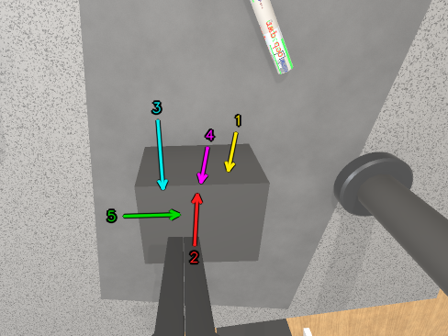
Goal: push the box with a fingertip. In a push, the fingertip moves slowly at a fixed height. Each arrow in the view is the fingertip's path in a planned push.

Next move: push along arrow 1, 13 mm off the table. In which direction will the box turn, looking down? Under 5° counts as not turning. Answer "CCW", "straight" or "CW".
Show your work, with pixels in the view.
The push goes from [235, 133] to [228, 170].
In the view, it goes mostly down.
The center of mass is at [199, 201]. Projected to the push's height, it's at [197, 186].
The push's line passes right of the center of mass.
Pushing down, right of the center of mass, turns it clockwise.
Answer: CW
